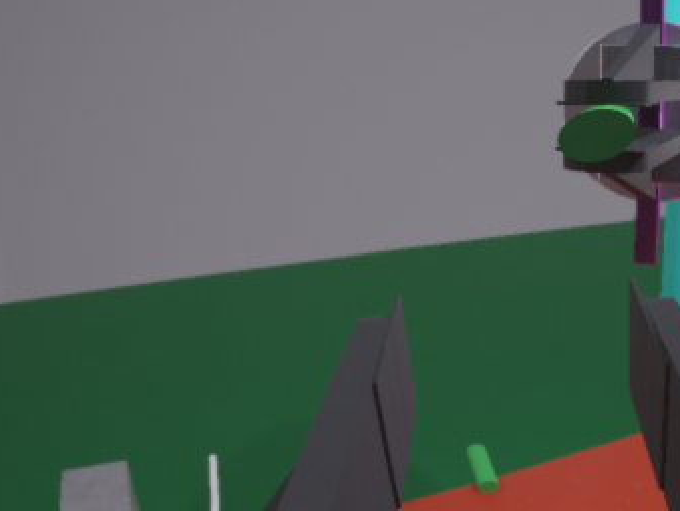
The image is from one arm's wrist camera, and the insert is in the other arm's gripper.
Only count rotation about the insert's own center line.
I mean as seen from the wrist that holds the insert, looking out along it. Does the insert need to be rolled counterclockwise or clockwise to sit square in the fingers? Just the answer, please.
counterclockwise

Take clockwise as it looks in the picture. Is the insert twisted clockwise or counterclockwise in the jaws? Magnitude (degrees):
15° counterclockwise

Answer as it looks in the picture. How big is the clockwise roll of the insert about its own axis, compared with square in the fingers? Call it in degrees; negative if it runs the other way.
-15
